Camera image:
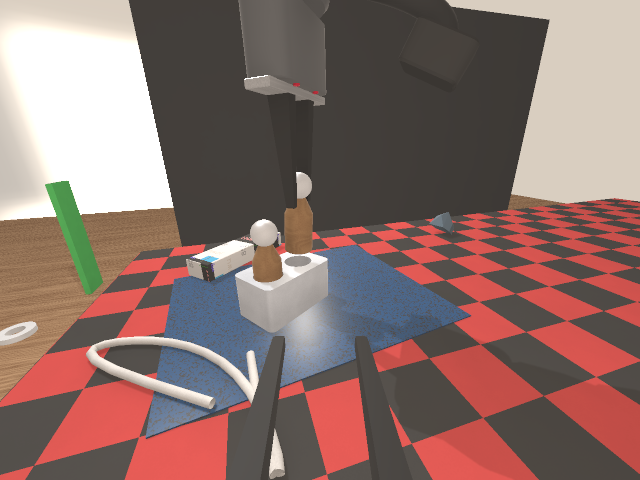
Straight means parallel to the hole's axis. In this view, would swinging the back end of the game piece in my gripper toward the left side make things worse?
No

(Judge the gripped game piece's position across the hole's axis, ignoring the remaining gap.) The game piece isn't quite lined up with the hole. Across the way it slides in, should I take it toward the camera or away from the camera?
away
